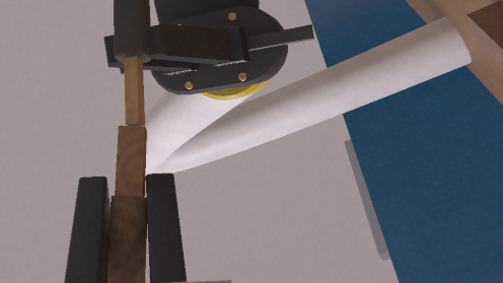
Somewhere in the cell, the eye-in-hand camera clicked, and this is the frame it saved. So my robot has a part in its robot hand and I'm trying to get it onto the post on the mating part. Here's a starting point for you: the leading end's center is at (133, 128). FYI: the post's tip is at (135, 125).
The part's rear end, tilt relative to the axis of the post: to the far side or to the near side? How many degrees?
far side, 1 degree
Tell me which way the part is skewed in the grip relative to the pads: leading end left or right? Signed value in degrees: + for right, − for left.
5
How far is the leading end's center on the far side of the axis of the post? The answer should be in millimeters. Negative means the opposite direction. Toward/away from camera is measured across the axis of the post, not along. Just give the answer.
-2.2
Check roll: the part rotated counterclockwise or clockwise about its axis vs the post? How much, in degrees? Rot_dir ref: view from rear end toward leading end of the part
clockwise, 21 degrees
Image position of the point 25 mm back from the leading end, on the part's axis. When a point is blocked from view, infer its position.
(129, 197)
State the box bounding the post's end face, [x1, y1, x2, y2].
[125, 122, 145, 127]
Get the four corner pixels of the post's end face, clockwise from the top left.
(125, 124), (139, 122), (145, 125), (131, 127)
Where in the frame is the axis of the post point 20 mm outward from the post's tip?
(137, 179)
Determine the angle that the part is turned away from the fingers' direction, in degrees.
46 degrees
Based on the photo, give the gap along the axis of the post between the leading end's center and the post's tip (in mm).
1.7 mm
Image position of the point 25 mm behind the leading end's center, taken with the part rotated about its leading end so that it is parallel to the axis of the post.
(135, 197)
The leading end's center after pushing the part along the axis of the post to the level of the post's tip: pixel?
(132, 123)
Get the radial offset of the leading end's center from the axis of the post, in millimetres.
2.4 mm
